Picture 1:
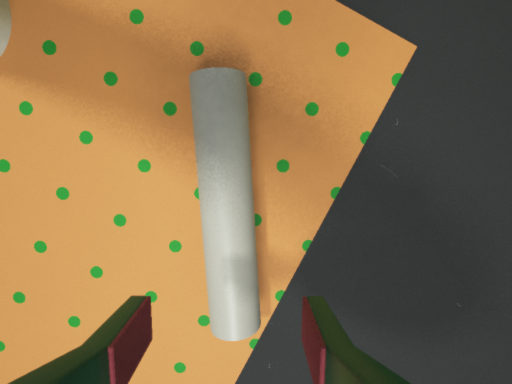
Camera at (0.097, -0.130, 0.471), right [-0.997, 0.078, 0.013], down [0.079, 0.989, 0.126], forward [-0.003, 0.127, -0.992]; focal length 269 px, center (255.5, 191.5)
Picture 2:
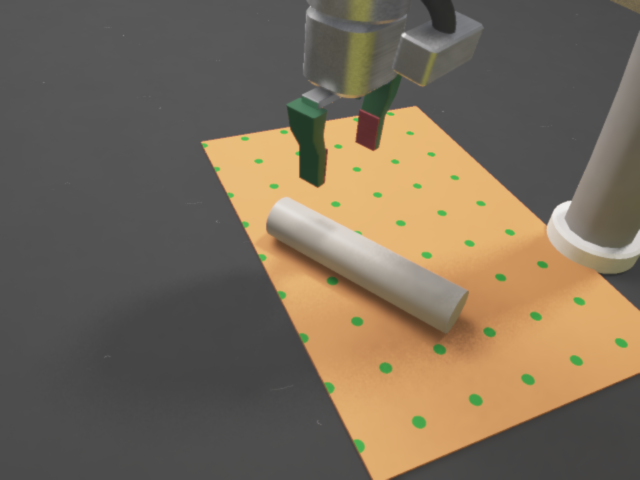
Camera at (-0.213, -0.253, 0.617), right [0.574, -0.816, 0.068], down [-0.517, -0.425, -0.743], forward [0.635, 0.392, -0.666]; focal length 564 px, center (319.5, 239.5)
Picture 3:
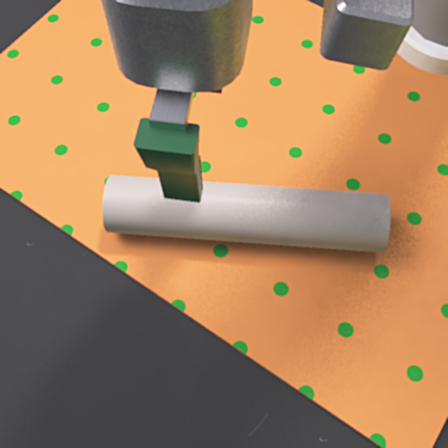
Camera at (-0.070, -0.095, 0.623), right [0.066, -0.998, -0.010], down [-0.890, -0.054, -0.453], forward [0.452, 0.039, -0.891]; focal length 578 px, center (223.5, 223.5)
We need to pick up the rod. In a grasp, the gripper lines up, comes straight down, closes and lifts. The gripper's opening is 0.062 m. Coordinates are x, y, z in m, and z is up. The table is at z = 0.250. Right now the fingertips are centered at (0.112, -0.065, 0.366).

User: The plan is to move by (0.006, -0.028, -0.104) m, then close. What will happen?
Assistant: It's held firmly, and lifts cleanly.
